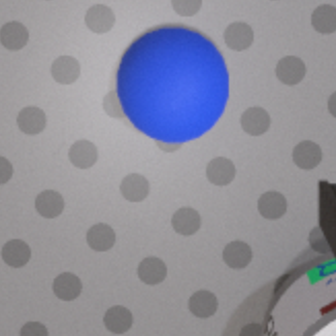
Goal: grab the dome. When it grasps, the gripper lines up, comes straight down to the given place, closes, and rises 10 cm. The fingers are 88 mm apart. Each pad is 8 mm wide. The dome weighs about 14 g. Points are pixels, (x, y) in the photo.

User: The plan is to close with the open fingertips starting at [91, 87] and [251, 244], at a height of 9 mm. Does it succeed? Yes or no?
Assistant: No
